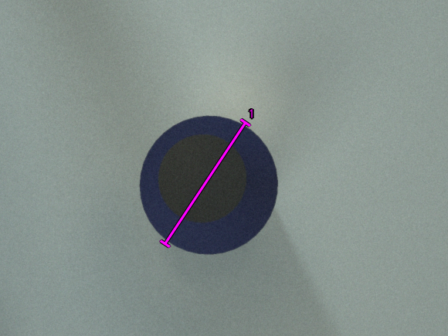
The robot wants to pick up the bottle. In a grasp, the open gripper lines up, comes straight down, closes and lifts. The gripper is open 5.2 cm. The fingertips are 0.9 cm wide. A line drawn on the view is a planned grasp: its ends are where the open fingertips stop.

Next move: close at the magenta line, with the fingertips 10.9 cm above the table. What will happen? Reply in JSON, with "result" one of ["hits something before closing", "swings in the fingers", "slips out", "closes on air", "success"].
{"result": "success"}
